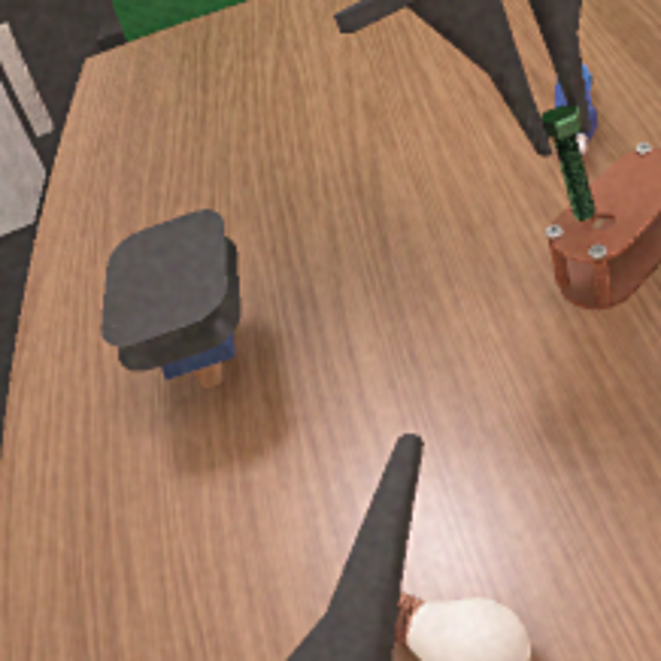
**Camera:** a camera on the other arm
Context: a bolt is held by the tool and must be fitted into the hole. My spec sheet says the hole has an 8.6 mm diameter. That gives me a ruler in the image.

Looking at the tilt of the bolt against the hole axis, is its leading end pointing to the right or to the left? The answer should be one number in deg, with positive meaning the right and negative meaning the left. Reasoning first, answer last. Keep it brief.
Leading end at (585, 214)
30 mm back along its center line: (564, 136)
If it were straight, that would be at (576, 142)
The difference has a component of 10.9 px to the left
At about 3.17 px/mm, that's 10.9 / 3.17 = 3.4 mm
Its tail end leans asin(3.4 / 30) = 7° that way, so its leading end points to the right
So: +7
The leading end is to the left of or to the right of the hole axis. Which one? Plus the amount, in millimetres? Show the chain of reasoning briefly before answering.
Leading end at (585, 214), hole at (603, 221)
Gap along the axis ≈ 4.3 mm
Pushed straight in, it lands at (586, 224)
Its miss has a component of 17.0 px to the left
Scale that way ≈ 2.95 px/mm
Offset = 17.0 / 2.95 = 5.8 mm
So: 5.8 mm left
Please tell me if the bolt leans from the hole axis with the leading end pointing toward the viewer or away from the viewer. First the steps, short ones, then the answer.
If it were straight, the bolt would be seen about 49° from end-on
It's seen about 59° from end-on
Its tail end leans 59 - 49 = 10° away from the viewer, so its leading end points toward the viewer
So: toward
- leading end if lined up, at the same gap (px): (602, 212)
